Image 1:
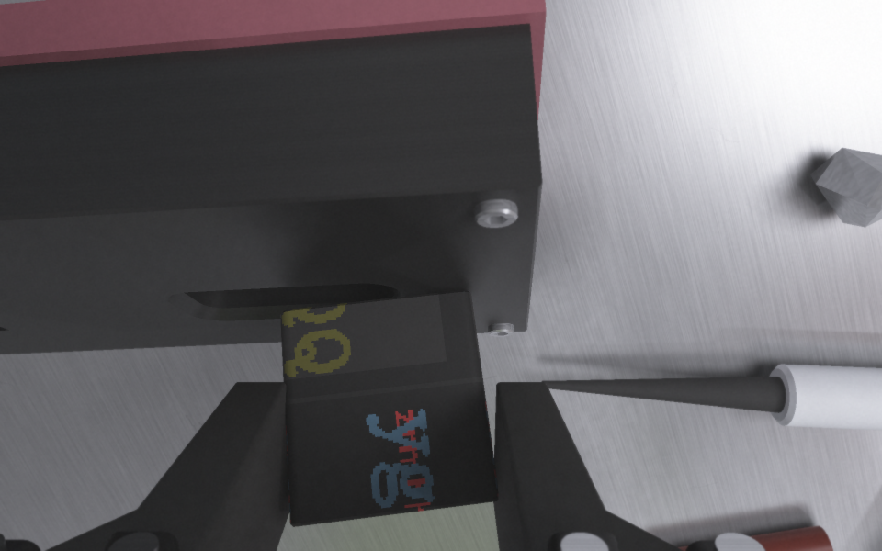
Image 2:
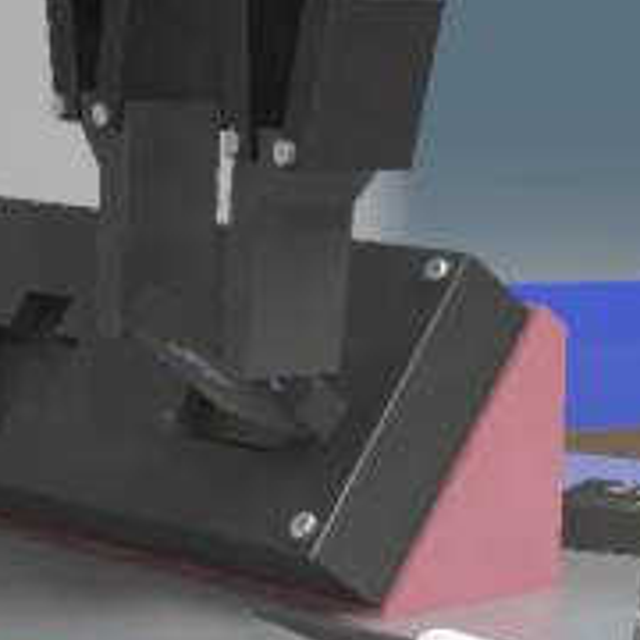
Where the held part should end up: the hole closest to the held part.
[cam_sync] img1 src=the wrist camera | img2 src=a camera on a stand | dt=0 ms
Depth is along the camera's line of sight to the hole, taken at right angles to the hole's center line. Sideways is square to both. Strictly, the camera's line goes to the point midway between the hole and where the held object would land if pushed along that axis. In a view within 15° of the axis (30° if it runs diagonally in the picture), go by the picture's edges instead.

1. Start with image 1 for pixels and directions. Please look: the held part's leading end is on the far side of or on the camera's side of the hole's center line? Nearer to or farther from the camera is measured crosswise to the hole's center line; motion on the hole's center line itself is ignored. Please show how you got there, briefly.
Image 1: leading end at [377, 307], hole at [289, 303]
Image 2: leading end at [283, 405], hole at [235, 403]
Let g be the gap along the axis, d the offset away from image 1's camera, and s the offset to the right in image 1
s ≈ 15.2 mm
In image 1 it looks 0.0 mm out along the axis: 0.96 g + 0.28 d - 0.02 s = 0.0
In image 2 it looks -5.8 mm across the axis (down is positive): 1.0 d - 0.07 s = -5.8
Solving: g = 1.7 mm, d = -4.7 mm
Final answer: Camera's side
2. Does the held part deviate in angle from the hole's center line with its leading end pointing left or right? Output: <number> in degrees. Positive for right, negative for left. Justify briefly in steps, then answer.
Leading end at [377, 307]
30 mm back along its center line: [394, 488]
If it were straight, that would be at [376, 489]
The difference has a component of 18.2 px right
At about 6.31 px/mm, that's 18.2 / 6.31 = 2.9 mm
Its back end leans asin(2.9 / 30) = 6° that way, so its leading end points left
Final answer: -6
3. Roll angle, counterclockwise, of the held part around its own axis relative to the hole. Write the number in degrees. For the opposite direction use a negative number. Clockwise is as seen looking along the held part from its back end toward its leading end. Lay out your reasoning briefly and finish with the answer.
Across its leading end, its midline runs from [287, 317] to [467, 297]
Matched to the hole, that would run from [289, 319] to [467, 294]
So it's rolled about 6° clockwise
Final answer: -6
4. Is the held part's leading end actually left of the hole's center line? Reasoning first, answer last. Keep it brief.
Leading end at [377, 307], hole at [289, 303]
Gap along the axis ≈ 1.7 mm
Pushed straight in, it lands at [377, 298]
Its miss has a component of 87.9 px right
Scale that way ≈ 5.79 px/mm
Offset = 87.9 / 5.79 = 15.2 mm
Final answer: No
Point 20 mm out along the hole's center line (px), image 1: [283, 418]
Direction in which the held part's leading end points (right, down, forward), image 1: [-0.12, -0.94, 0.31]
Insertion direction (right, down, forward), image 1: [-0.02, -0.95, 0.32]
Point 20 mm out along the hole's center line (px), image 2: [173, 352]
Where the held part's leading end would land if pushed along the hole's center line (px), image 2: [288, 409]
